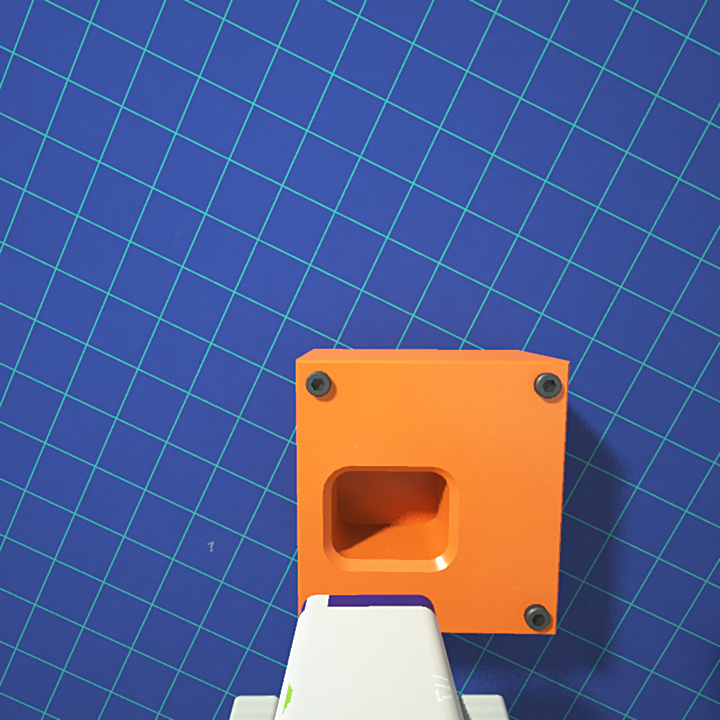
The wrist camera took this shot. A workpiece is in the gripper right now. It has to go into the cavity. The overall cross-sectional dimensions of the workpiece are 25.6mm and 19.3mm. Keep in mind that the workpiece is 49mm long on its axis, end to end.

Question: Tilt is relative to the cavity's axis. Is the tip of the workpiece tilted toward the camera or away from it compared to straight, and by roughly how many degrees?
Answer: Away from the camera, 3°
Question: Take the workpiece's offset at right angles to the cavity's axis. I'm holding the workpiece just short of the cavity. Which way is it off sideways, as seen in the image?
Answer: Left.
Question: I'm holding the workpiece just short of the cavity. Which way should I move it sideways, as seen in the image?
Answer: Right.
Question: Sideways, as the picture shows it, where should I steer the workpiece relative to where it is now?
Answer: Further right
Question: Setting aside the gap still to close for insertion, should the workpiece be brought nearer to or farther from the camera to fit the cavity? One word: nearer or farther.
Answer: nearer
